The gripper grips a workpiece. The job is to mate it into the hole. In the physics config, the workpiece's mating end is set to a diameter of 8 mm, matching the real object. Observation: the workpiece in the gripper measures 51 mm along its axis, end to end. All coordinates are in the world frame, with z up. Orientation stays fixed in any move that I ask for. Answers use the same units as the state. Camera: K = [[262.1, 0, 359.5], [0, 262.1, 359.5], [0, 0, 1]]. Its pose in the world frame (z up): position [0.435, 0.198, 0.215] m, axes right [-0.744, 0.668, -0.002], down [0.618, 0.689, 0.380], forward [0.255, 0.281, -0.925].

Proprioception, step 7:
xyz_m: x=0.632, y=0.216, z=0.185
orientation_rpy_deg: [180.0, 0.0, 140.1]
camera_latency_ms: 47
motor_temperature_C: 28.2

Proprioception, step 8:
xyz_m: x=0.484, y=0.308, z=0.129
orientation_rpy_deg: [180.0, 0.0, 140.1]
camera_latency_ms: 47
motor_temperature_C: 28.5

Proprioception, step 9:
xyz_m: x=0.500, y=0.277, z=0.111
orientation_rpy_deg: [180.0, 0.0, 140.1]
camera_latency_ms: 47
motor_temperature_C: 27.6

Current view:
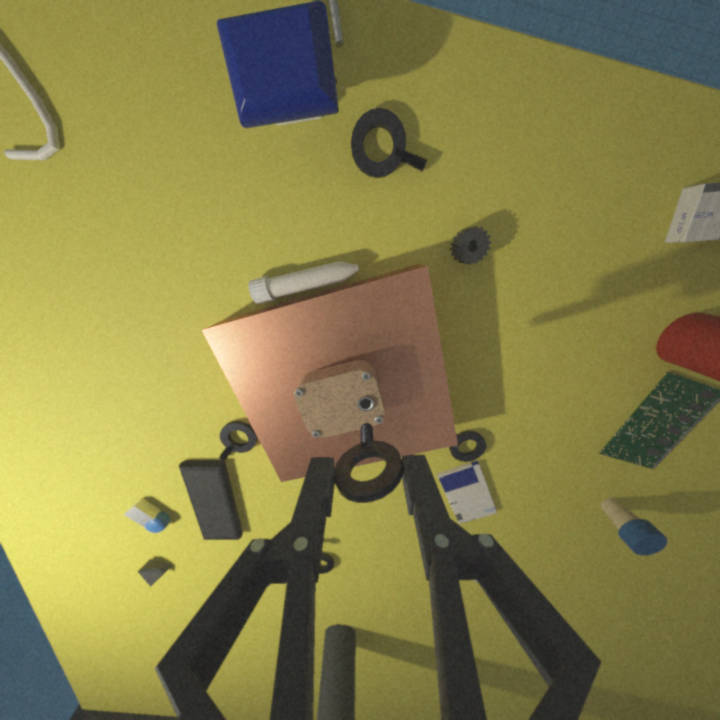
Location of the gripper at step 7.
x=0.632, y=0.216, z=0.185

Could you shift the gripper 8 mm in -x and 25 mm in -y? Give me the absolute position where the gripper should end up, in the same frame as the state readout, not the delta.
x=0.492, y=0.252, z=0.111
